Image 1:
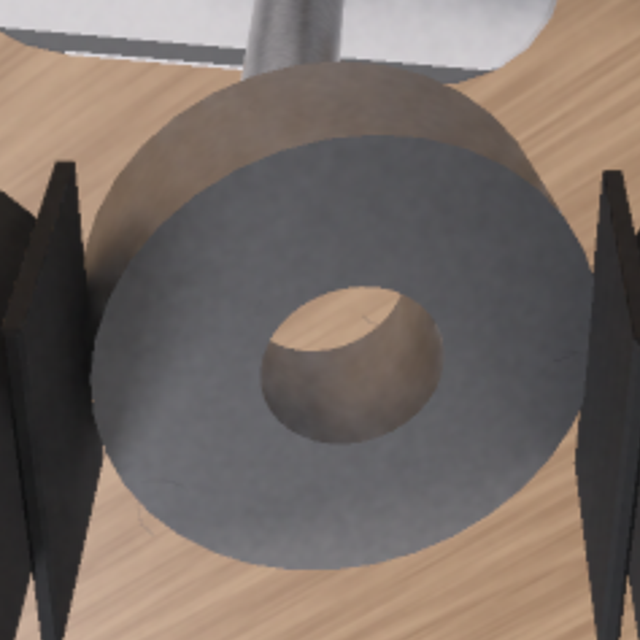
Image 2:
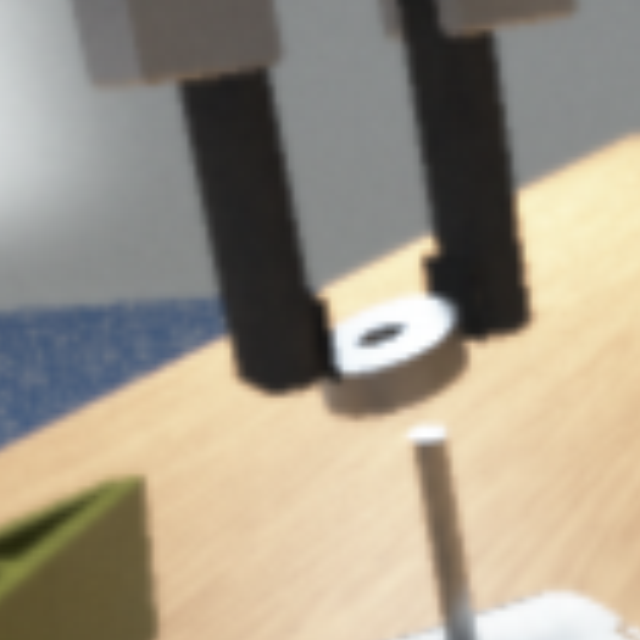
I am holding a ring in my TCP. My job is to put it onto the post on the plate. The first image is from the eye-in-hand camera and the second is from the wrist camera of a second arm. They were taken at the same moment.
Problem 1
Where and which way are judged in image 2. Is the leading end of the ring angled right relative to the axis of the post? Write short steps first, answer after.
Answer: Leading end at [398, 381]
10 mm back along its center line: [379, 329]
If it were straight, that would be at [388, 324]
The difference has a component of 10.2 px left
At about 5.94 px/mm, that's 10.2 / 5.94 = 1.7 mm
Its back end leans asin(1.7 / 10) = 10° that way, so its leading end points right
Answer: yes

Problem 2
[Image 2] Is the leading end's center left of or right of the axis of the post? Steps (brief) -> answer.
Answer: Leading end at [398, 381], post at [428, 433]
Gap along the axis ≈ 9.7 mm
Pushed straight on, it lands at [407, 434]
Its miss has a component of 21.1 px left
Scale that way ≈ 5.8 px/mm
Offset = 21.1 / 5.8 = 3.6 mm
Answer: left

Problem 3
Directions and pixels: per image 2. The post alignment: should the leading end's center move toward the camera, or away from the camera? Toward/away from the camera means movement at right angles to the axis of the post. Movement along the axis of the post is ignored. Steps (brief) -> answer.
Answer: Image 2: leading end at [398, 381], post at [428, 433]
Image 1: leading end at [321, 278], post at [283, 141]
Let g be the gap along the axis, d the offset away from image 2's camera, and s the offset to the right in image 2
s ≈ -3.6 mm
In image 2 it looks 9.8 mm out along the axis: 0.96 g + 0.28 d = 9.8
In image 1 it looks 7.2 mm out along the axis: 0.51 g + 0.82 d - 0.26 s = 7.2
Solving: g = 9.7 mm, d = 1.6 mm
Answer: toward

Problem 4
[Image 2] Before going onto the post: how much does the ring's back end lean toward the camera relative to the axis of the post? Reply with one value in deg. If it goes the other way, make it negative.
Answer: 9
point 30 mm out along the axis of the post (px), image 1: [243, 485]
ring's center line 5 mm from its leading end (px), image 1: [338, 326]
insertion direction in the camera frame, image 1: [-0.01, -0.54, 0.84]
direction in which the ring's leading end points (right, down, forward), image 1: [-0.22, -0.48, 0.85]
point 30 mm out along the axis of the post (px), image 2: [400, 262]
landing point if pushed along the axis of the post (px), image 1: [328, 185]
